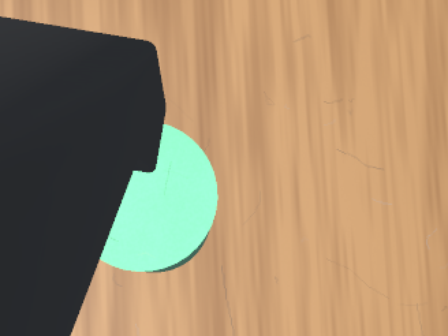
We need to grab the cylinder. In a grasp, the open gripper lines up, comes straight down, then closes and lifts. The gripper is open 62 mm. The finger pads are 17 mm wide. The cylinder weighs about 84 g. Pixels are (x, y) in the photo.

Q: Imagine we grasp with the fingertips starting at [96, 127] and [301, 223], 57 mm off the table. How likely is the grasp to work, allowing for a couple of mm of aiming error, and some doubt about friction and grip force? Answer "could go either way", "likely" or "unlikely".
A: could go either way
